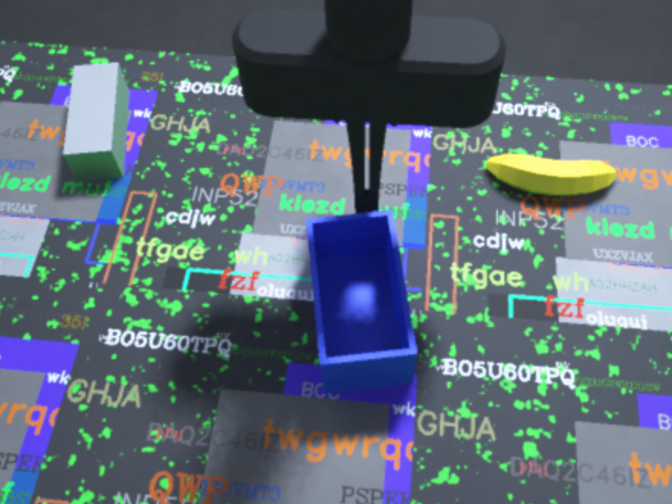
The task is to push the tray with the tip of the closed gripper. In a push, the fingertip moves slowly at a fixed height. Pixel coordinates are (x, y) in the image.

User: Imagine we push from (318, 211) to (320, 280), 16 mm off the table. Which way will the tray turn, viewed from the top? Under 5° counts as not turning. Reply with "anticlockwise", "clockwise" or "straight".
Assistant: anticlockwise
